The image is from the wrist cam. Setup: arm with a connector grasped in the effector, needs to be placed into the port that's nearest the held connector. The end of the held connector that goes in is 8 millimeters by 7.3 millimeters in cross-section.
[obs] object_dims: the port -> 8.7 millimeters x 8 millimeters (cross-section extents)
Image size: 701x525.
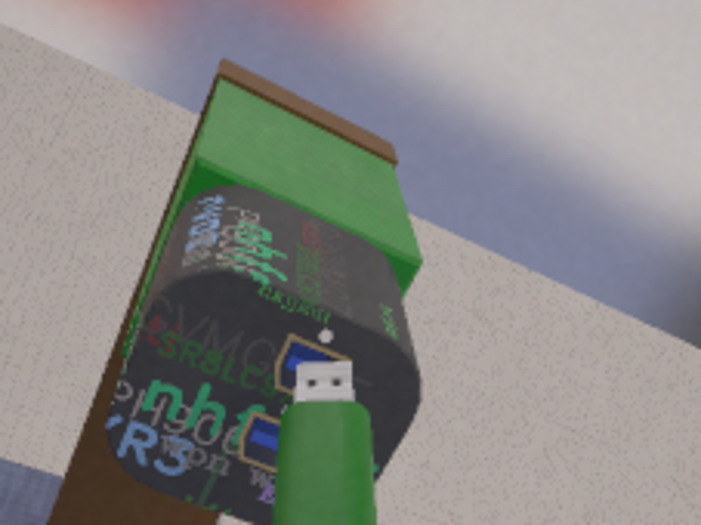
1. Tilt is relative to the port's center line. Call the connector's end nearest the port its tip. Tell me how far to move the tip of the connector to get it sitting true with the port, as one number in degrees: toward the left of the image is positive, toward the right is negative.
2.0°

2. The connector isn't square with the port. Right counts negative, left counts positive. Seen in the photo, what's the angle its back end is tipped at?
2.0°

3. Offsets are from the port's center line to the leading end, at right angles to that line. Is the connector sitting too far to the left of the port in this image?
No

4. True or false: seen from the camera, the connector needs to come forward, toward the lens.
False

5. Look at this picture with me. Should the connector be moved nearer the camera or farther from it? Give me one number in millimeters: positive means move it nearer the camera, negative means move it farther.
-2 mm

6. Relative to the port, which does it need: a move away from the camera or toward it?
away

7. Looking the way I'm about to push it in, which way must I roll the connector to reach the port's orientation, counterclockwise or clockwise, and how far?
Clockwise, 28.8°.

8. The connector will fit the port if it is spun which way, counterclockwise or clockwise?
clockwise

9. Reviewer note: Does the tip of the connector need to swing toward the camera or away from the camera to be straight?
The tip needs to swing 4.3° away from the camera.
